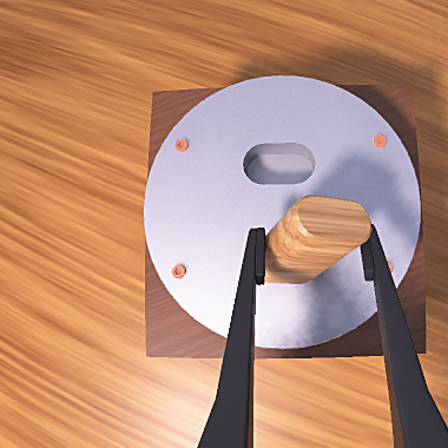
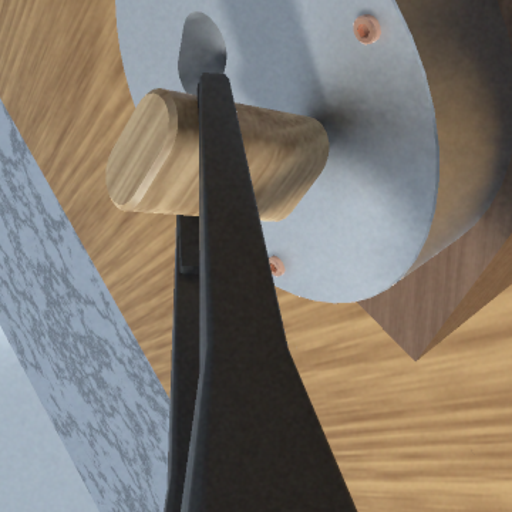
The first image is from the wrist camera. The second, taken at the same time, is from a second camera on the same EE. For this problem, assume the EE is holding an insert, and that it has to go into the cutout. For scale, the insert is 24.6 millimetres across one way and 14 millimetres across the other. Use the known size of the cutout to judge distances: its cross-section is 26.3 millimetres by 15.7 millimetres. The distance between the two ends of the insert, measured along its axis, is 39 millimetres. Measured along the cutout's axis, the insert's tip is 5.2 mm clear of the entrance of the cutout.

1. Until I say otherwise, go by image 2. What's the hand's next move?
Swing the insert's back end 27° down in the image and 12° farther from the camera, pivoting on its leading end. Move the insert 30.3 mm up in the image and 21.4 mm farther from the camera. Then slide it straight in.

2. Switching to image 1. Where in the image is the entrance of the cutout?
(278, 163)

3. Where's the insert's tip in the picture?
(281, 264)

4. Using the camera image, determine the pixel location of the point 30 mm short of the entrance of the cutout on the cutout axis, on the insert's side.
(275, 137)

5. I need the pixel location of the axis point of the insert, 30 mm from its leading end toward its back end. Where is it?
(320, 231)

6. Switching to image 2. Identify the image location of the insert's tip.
(292, 170)

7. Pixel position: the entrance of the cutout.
(201, 62)

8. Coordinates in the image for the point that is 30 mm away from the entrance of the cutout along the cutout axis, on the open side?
(94, 107)

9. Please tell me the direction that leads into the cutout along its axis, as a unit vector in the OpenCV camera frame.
[0.79, -0.38, 0.48]

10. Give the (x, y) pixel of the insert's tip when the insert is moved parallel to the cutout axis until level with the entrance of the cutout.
(310, 160)

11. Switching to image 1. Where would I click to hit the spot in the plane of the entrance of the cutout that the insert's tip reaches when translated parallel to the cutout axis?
(282, 265)
